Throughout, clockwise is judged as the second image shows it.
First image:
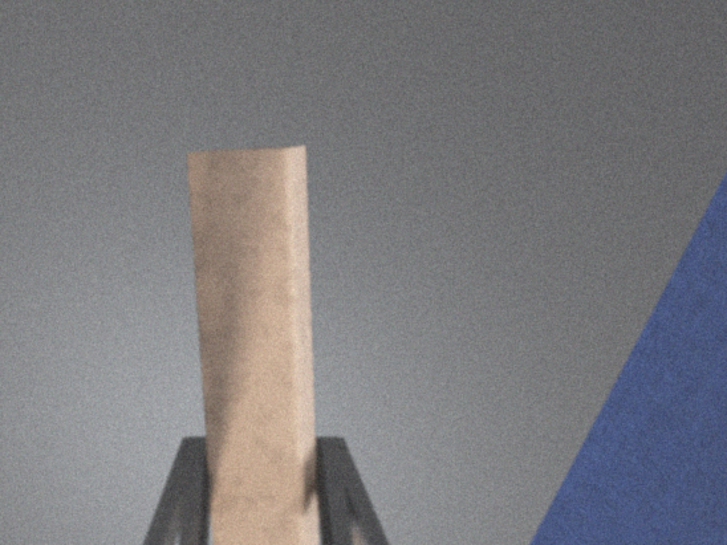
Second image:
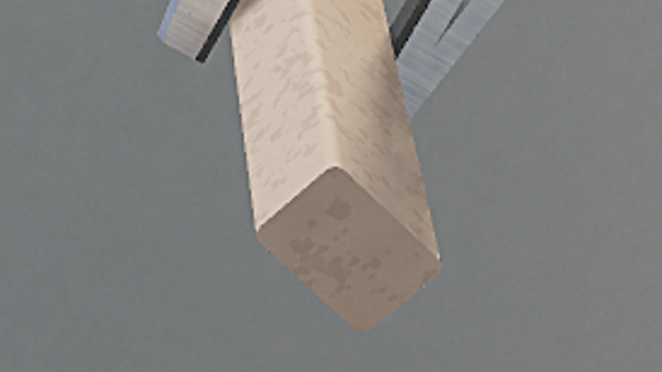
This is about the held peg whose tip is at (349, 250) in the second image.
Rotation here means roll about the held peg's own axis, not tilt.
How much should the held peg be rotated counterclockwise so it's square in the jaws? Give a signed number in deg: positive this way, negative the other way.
+16
